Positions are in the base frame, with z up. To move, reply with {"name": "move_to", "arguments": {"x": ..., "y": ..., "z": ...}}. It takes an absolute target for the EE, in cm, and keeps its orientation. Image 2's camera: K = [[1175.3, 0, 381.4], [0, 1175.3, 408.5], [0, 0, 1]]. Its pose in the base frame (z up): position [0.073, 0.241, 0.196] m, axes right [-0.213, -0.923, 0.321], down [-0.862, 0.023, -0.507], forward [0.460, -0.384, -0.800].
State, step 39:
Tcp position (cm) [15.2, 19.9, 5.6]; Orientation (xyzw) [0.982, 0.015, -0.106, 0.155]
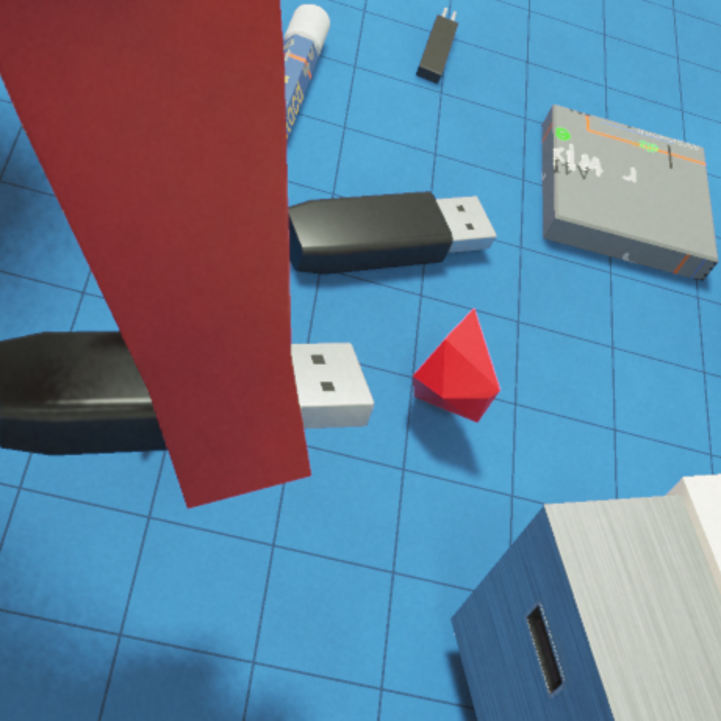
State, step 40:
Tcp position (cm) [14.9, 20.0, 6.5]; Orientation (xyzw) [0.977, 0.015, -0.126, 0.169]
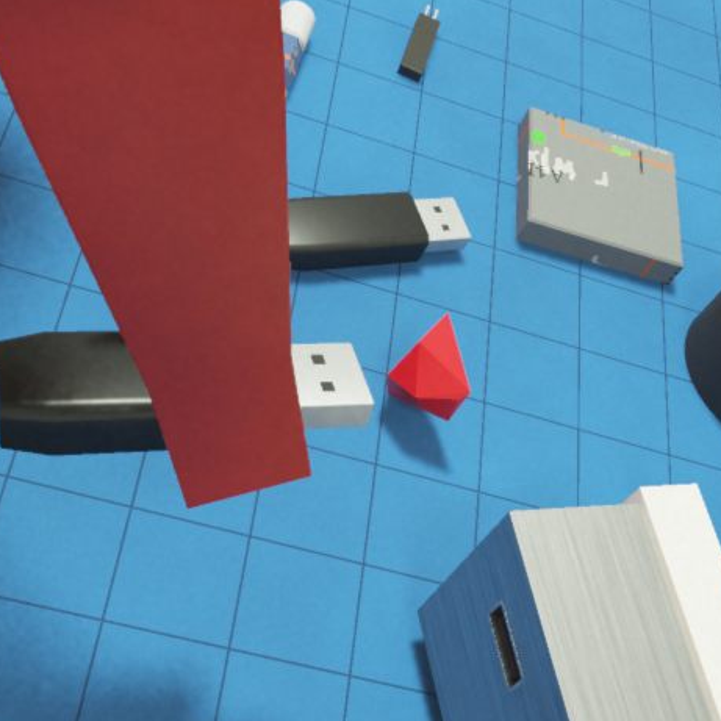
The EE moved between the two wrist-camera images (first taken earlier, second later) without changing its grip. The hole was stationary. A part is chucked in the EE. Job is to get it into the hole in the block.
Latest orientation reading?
[0.977, 0.015, -0.126, 0.169]
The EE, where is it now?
[14.9, 20.0, 6.5]
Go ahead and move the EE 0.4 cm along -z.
{"name": "move_to", "arguments": {"x": 14.9, "y": 20.0, "z": 6.1}}
